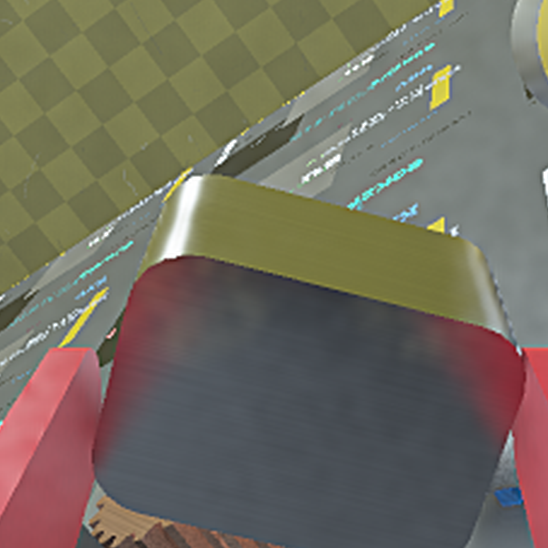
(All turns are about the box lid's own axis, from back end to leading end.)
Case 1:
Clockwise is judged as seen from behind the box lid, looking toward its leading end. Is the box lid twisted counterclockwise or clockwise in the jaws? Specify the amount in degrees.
15° clockwise
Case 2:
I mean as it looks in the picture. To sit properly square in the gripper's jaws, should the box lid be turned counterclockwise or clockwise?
counterclockwise
